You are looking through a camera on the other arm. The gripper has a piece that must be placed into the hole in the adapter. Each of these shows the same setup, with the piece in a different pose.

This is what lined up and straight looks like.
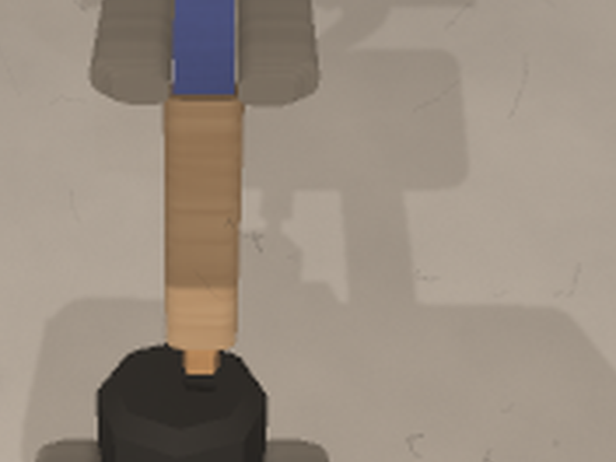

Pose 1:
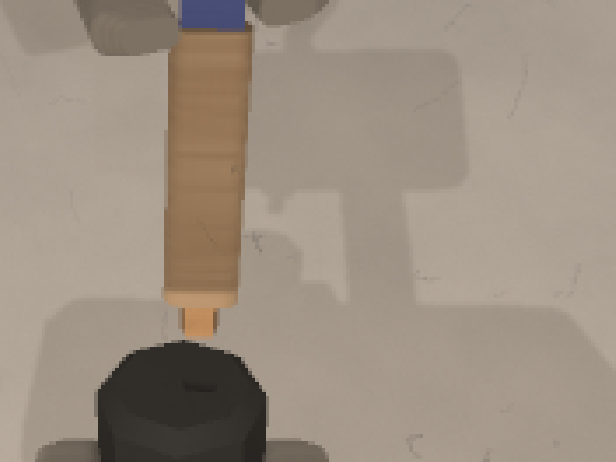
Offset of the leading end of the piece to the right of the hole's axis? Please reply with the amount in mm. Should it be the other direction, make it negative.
-0.2
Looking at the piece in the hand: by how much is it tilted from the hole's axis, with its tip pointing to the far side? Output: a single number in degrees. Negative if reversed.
-3
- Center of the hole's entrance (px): [200, 385]

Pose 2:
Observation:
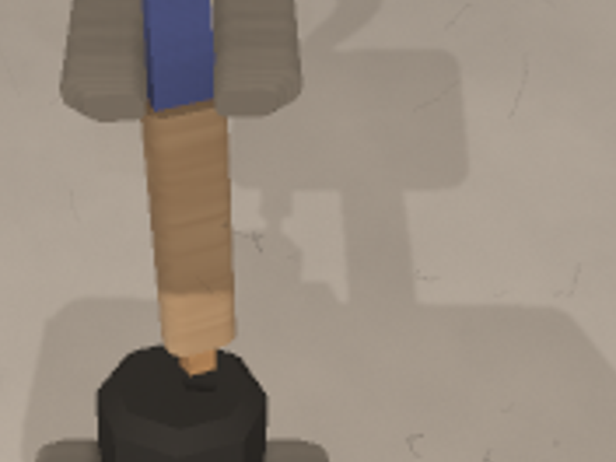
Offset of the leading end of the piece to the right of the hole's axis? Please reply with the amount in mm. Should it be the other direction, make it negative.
0.0
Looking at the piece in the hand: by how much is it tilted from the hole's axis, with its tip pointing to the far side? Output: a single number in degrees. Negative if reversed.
7
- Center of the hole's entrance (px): [200, 385]

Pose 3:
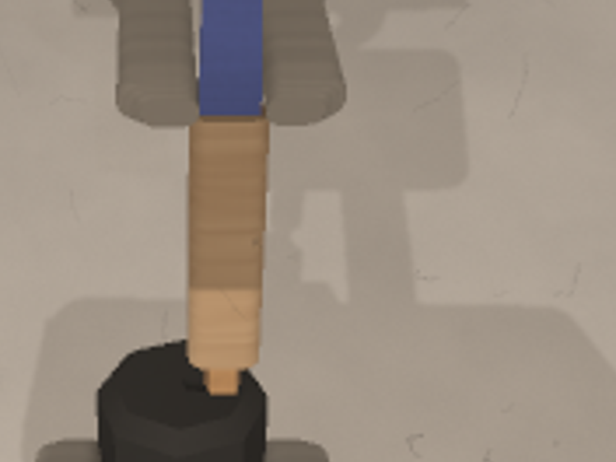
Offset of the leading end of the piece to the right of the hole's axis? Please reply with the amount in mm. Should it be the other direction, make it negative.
2.5
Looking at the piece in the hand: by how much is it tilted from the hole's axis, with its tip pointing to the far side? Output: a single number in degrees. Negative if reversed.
0
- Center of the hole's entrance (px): [200, 385]

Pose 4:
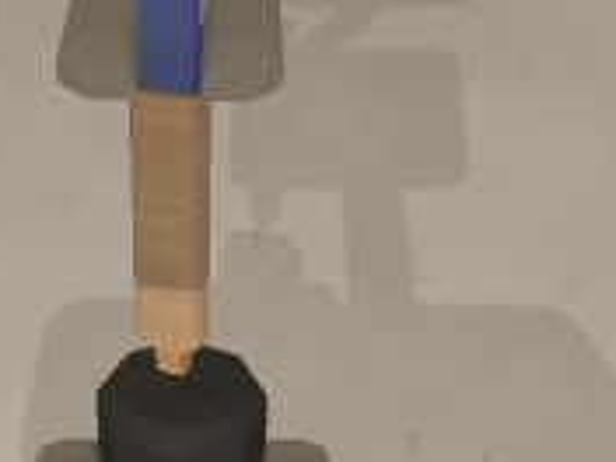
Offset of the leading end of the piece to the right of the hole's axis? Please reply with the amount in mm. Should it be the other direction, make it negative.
-3.3
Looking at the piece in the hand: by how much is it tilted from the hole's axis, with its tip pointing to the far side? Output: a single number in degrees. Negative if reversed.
0
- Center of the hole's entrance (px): [200, 385]

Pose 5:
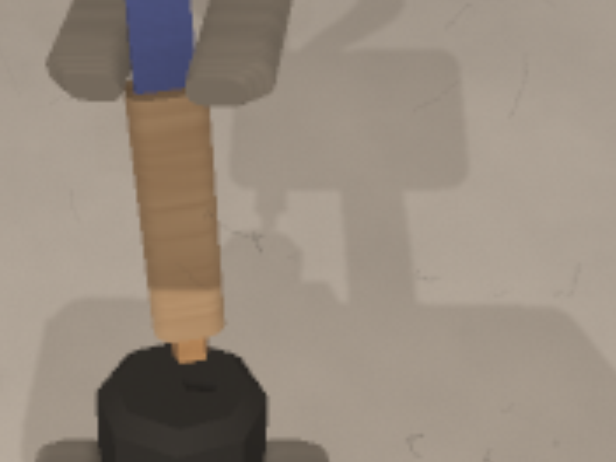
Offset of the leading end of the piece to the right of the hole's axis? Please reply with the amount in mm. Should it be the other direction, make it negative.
-1.1
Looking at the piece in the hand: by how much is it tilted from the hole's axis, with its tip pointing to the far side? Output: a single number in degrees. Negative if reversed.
5
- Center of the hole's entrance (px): [200, 385]

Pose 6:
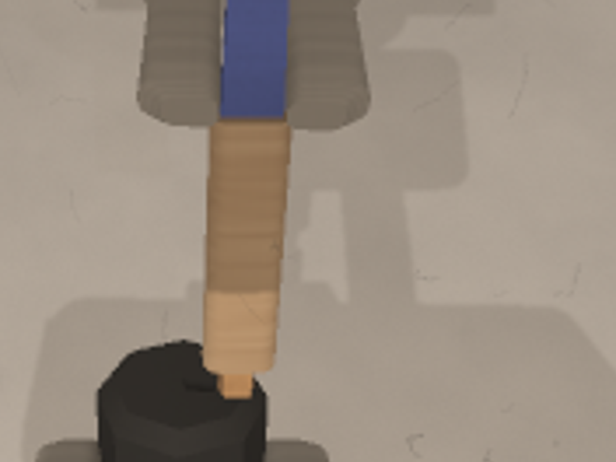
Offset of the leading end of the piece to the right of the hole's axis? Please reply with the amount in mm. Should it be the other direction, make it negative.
4.1
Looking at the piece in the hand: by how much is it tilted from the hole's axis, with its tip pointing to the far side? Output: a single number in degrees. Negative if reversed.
0
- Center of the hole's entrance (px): [200, 385]
